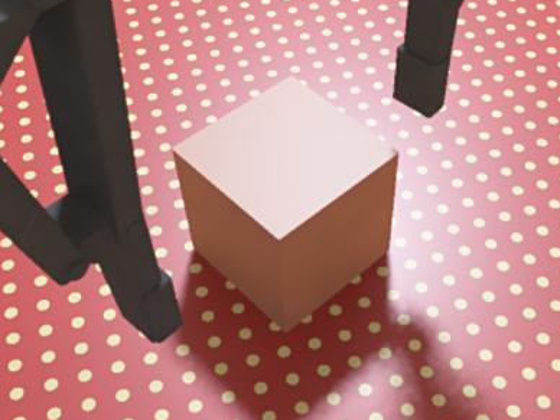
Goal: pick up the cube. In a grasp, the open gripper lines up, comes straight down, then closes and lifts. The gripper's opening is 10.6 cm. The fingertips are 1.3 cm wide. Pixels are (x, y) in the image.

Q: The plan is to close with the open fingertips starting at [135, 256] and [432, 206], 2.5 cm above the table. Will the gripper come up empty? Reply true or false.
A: false
